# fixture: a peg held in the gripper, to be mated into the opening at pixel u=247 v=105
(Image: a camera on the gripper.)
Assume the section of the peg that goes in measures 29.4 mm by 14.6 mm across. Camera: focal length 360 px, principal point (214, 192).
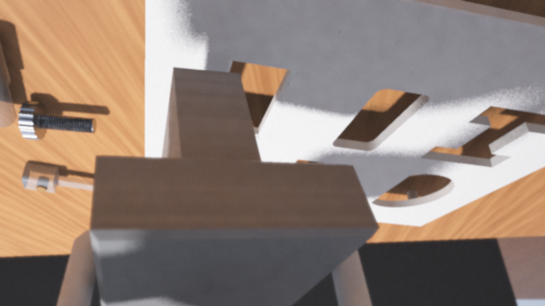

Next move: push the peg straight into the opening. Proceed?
No. Swing the peg's rear end 9 degrees to the left and 9 degrees further from the camera, pivoting on its leading end. Roll it 2 degrees anticlockwise, as seen from its rear end. Shift the peg 13.9 mm to the right and 13.6 mm further from the camera. Then push it straight in.
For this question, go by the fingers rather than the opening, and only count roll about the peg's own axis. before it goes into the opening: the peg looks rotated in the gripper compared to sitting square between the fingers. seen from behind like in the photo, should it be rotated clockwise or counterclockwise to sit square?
counterclockwise
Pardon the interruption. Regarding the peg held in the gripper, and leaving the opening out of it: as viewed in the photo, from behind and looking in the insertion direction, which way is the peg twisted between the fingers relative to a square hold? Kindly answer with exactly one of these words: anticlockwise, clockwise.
clockwise
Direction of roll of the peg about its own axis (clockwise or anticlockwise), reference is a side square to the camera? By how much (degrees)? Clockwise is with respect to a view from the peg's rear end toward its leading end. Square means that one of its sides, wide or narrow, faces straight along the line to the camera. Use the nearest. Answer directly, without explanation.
Clockwise, 15 degrees
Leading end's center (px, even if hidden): (195, 116)
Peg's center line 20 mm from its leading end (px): (204, 181)
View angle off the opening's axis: 51 degrees
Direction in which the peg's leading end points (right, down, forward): [-0.12, -0.82, 0.56]
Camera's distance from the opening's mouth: 11.1 cm
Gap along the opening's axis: 15.1 mm
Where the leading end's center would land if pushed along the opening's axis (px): (199, 70)
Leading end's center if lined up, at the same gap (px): (247, 147)
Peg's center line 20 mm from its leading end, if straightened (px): (190, 189)
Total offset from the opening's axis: 19.5 mm
